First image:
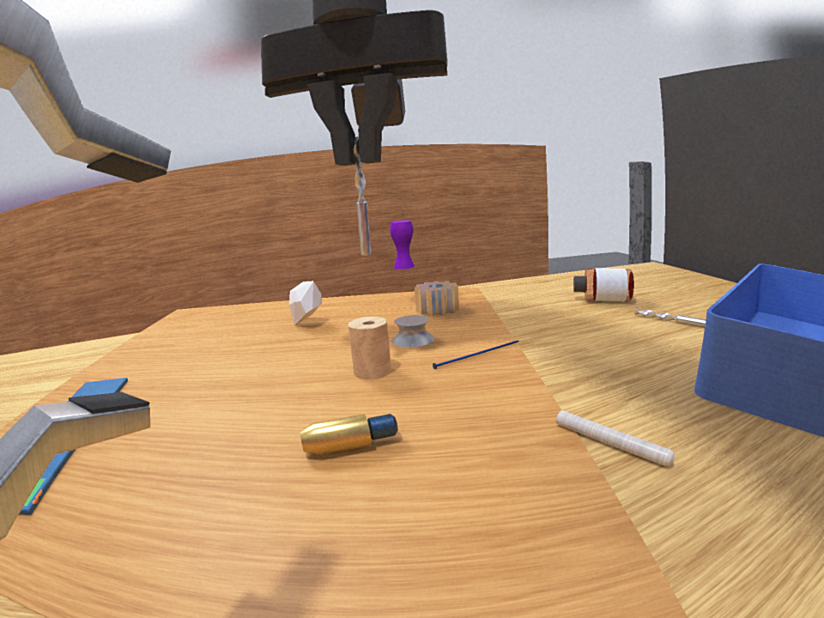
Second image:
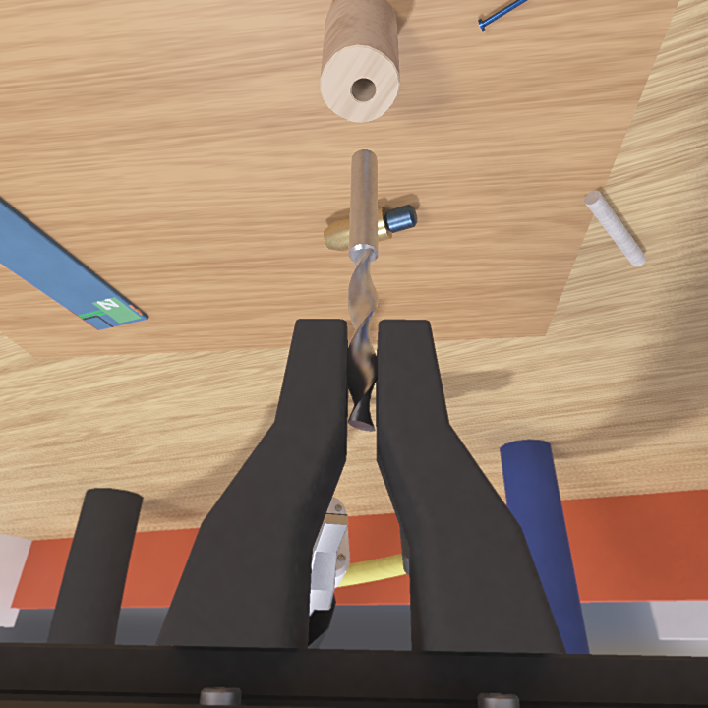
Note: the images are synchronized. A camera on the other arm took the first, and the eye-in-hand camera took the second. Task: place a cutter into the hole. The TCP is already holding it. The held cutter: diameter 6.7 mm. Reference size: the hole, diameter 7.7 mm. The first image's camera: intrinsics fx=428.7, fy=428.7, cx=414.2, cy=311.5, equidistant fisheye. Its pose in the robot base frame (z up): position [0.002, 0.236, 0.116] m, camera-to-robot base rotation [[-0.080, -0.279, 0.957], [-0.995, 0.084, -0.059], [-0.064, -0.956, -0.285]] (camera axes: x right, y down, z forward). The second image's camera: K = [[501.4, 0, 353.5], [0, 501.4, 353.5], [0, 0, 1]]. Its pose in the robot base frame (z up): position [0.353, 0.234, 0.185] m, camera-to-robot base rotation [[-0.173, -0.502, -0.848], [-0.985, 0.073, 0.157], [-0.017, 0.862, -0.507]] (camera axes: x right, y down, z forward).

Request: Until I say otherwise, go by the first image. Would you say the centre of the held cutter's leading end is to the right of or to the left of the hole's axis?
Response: Right
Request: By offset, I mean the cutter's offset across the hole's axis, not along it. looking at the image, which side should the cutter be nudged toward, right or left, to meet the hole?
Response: left
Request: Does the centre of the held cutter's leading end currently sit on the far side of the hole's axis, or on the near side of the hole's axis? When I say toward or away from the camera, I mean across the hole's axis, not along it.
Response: Far side
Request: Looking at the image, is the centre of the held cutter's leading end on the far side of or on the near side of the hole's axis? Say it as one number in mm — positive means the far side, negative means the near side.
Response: 8
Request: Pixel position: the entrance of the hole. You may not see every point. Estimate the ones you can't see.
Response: (368, 322)
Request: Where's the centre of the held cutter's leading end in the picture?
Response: (365, 254)
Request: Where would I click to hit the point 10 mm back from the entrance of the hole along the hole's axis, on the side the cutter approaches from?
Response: (367, 307)
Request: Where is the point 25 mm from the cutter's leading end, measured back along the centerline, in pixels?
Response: (362, 214)
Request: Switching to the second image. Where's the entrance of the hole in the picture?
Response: (363, 90)
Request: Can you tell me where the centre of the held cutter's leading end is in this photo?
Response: (364, 158)
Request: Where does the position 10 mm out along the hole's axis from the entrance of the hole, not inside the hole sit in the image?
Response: (363, 110)
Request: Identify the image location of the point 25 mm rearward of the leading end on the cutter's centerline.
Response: (363, 230)
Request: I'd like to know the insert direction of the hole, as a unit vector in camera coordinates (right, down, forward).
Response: [0.02, -0.86, 0.51]
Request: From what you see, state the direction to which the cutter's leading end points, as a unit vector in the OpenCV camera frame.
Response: [0.02, -0.86, 0.51]
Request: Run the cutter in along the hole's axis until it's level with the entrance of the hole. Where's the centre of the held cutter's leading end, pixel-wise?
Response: (365, 65)
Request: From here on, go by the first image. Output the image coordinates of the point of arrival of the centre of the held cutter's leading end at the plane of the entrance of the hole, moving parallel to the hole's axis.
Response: (371, 318)
